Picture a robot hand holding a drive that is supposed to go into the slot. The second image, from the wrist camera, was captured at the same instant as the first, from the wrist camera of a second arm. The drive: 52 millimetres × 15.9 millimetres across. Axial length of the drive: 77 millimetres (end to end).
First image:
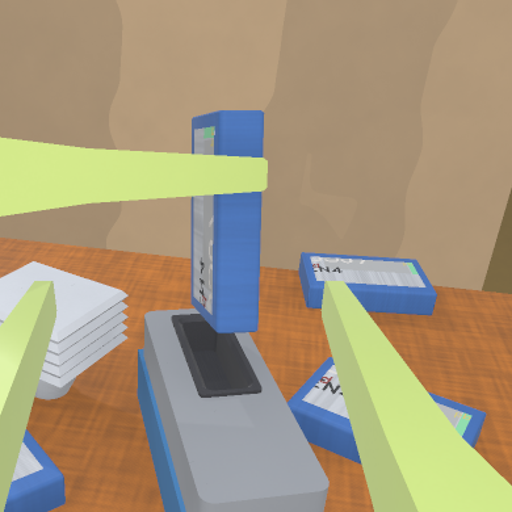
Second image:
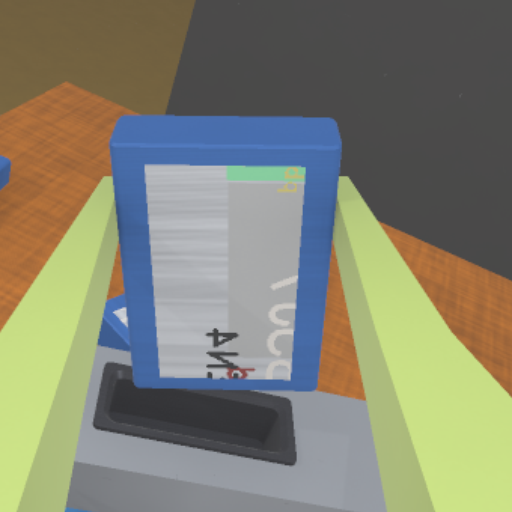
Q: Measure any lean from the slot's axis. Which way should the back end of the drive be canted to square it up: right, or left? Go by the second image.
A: It should be canted right.

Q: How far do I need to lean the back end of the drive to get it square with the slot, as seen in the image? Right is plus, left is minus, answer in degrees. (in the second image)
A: 16°

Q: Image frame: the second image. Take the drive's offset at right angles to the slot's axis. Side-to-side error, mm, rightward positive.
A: 2.8 mm

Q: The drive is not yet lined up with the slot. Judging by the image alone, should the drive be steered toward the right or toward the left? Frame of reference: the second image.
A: Toward the left

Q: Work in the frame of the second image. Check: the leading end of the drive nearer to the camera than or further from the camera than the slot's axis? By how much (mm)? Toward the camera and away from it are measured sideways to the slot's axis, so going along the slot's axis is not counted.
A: 2.3 mm further

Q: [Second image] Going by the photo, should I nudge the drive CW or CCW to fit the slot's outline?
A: Nudge it 2° CCW.

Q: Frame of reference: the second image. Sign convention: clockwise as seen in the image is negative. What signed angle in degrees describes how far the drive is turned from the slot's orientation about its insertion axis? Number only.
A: -2
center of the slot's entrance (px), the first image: x=213, y=349
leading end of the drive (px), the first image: x=221, y=316
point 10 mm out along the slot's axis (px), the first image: x=214, y=328
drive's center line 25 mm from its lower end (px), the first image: x=222, y=253
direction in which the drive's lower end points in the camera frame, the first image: [0.00, 0.97, 0.23]
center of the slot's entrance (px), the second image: x=198, y=410
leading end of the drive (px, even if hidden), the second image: x=225, y=370
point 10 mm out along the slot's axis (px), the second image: x=207, y=388
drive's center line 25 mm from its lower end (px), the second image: x=225, y=304
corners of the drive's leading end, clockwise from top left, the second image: x=141, y=350, x=311, y=353, x=315, y=391, x=135, y=387
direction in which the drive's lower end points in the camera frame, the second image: [0.00, 0.84, 0.54]
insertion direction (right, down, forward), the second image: [-0.28, 0.80, 0.53]
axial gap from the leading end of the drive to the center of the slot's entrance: 17.4 mm
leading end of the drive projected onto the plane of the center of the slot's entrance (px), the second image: x=209, y=409
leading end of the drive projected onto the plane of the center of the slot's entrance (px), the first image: x=218, y=353

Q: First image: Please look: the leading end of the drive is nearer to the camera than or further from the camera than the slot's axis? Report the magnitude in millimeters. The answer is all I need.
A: 2.8 mm nearer

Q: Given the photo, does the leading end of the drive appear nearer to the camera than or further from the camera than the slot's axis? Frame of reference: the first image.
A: nearer
